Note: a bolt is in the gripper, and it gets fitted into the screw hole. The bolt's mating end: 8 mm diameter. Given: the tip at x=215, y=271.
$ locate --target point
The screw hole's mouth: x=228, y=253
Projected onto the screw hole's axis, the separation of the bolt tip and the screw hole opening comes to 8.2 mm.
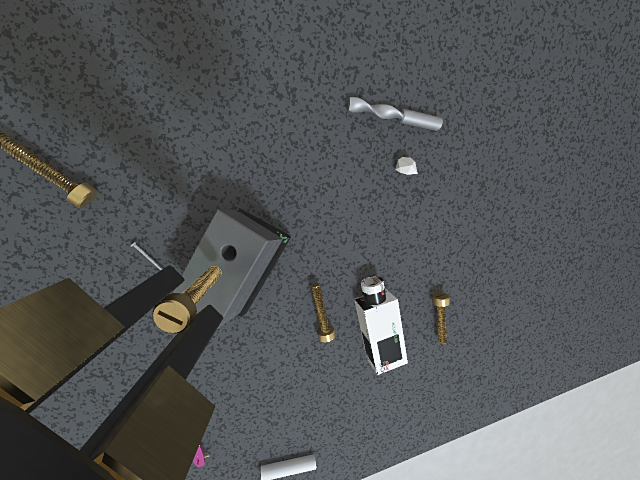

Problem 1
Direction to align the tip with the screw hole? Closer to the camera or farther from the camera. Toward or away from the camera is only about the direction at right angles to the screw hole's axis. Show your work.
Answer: Tip at x=215, y=271, screw hole at x=228, y=253
Gap along the axis ≈ 8.2 mm
Pushed straight in, it lands at x=221, y=269
Its miss has a component of 10.3 px farther from the camera
Scale that way ≈ 1.55 px/mm
Offset = 10.3 / 1.55 = 6.6 mm
Answer: closer
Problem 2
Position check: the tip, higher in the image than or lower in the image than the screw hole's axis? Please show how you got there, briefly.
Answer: Tip at x=215, y=271, screw hole at x=228, y=253
Gap along the axis ≈ 8.2 mm
Pushed straight in, it lands at x=221, y=269
Its miss has a component of 15.0 px down in the image
Scale that way ≈ 1.64 px/mm
Offset = 15.0 / 1.64 = 9.1 mm
Answer: lower
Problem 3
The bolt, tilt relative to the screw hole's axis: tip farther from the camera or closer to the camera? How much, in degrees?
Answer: farther, 5°
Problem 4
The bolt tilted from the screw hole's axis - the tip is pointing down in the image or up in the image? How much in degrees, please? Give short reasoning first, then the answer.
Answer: Tip at x=215, y=271
50 mm back along its center line: x=172, y=315
If it were straight, that would be at x=153, y=290
The difference has a component of 29.4 px down in the image
At about 2.47 px/mm, that's 29.4 / 2.47 = 11.9 mm
Its rear end leans asin(11.9 / 50) = 14° that way, so its tip points up in the image
Answer: up, 14°
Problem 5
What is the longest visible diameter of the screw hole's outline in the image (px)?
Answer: 16 px
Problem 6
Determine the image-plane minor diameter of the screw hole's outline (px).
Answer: 15 px
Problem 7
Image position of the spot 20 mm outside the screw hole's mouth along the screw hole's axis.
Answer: x=211, y=255
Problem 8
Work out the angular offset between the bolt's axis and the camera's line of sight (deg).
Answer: 28°
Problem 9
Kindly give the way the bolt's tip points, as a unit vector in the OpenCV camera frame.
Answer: [0.00, -0.27, 0.96]
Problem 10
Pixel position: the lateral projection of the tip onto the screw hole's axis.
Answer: x=221, y=254
